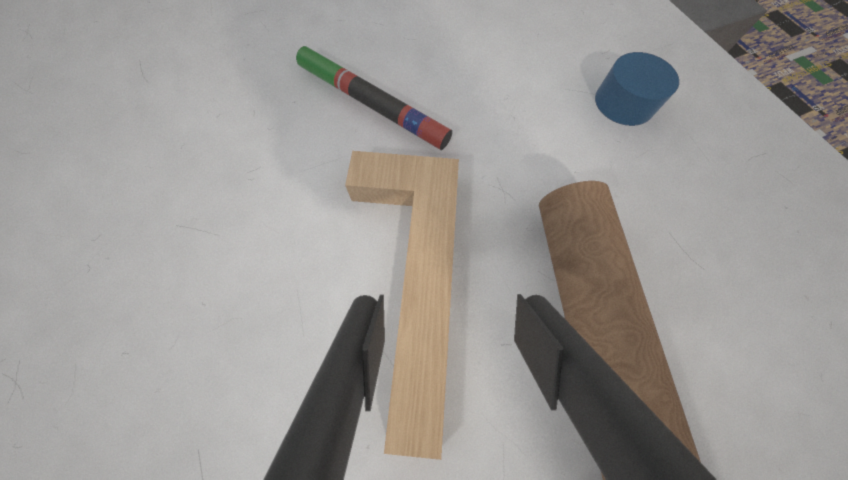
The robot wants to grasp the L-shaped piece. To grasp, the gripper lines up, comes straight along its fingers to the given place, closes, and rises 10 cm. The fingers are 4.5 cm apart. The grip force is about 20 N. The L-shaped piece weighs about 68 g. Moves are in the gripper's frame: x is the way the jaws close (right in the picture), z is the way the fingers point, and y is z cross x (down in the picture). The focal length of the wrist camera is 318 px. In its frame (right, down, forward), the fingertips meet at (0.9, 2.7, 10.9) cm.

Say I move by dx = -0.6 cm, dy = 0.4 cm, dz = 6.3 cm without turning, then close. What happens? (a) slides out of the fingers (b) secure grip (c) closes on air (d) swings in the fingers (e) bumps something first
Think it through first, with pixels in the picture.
Open fingertips: (385, 271) and (469, 271)
Their height above the table: 2.7 cm
Way in: clear.
Between the pads: nothing. They close 0.2 cm short of it.
Answer: c

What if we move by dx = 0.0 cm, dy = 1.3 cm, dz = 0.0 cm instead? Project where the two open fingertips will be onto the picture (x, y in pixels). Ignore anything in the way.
(385, 350) and (512, 350)

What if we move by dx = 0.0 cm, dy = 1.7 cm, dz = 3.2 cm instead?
(393, 319) and (492, 319)

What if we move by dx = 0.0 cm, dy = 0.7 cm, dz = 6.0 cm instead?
(397, 278) and (481, 278)

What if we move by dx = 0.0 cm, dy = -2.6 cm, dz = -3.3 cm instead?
(364, 280) and (565, 279)
